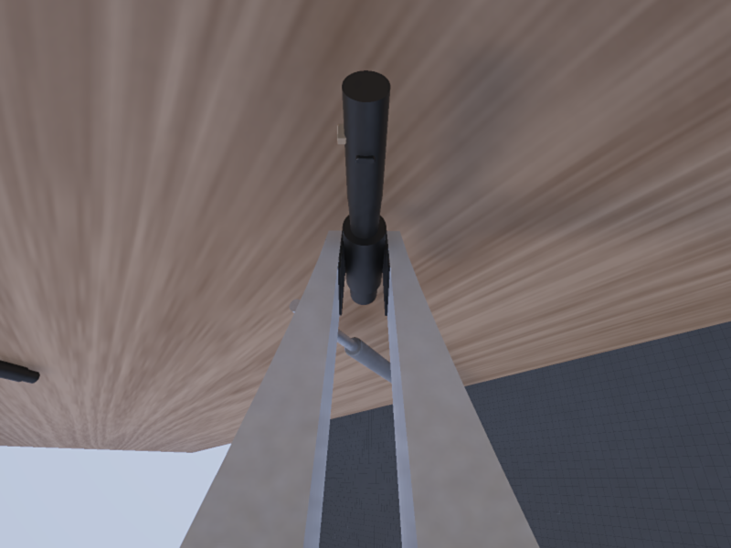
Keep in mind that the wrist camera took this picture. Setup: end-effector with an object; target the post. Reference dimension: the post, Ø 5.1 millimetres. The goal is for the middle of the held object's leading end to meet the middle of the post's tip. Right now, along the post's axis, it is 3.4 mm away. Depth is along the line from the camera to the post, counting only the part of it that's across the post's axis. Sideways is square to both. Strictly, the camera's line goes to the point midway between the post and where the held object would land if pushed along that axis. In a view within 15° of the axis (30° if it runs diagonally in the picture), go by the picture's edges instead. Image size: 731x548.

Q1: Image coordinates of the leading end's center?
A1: [363, 293]
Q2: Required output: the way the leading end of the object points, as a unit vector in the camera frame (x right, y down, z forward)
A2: [-0.01, 0.48, 0.88]
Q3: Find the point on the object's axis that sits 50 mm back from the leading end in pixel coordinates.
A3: [364, 199]
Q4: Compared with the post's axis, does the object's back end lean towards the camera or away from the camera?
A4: towards
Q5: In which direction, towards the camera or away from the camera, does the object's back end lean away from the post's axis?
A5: towards
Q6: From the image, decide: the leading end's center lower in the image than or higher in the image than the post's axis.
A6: higher
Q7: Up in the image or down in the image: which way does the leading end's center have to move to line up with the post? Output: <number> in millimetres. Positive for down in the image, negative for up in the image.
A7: 18.9
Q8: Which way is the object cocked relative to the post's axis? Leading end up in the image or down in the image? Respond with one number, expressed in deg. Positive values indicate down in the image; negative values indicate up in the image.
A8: 16
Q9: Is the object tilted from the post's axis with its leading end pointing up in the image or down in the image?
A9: down
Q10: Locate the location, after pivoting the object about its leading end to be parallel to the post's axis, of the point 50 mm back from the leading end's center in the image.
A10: [285, 211]
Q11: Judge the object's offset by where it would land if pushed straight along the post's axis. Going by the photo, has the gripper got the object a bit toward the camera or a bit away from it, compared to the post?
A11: A bit toward the camera, 21.9 mm.
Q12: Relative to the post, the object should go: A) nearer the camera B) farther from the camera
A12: B
